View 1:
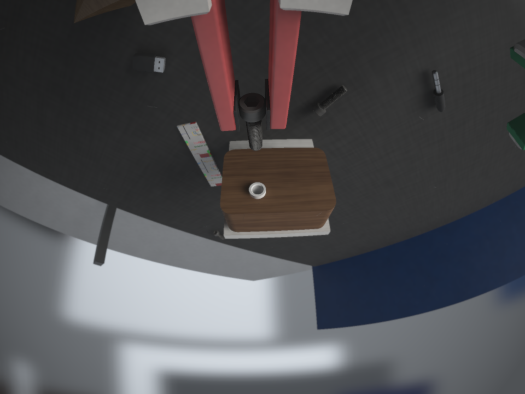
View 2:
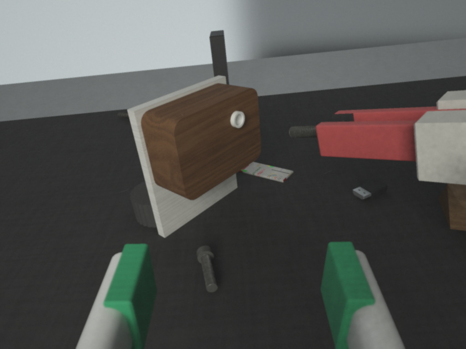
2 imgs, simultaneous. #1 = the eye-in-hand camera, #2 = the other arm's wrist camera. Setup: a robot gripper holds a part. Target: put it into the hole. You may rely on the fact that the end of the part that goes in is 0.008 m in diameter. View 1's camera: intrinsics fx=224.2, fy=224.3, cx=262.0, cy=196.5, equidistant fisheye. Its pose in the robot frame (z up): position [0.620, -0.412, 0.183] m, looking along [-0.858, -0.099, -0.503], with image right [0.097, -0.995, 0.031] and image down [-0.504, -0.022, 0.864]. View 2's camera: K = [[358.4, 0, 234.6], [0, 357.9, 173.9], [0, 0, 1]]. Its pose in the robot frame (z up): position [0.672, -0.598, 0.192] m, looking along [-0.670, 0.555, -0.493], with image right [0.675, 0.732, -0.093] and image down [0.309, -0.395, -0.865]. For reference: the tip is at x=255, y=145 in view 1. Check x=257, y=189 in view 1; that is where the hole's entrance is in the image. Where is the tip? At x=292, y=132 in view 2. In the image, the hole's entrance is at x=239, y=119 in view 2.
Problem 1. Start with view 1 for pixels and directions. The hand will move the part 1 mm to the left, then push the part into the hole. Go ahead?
No. Swing the part's tail end 13° further from the camera, pivoting on its tip. Then make that move, and push it straight in.
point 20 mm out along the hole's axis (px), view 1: x=256, y=173
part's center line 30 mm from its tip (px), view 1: x=252, y=113
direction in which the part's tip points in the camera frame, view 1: [0.02, 0.29, 0.96]
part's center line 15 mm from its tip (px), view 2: x=311, y=131
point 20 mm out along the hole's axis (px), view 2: x=260, y=124
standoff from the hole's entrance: 48 mm
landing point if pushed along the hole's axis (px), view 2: x=238, y=120
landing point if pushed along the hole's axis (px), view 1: x=258, y=189

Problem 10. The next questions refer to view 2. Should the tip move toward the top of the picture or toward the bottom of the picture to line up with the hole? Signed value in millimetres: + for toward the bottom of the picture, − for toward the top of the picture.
0
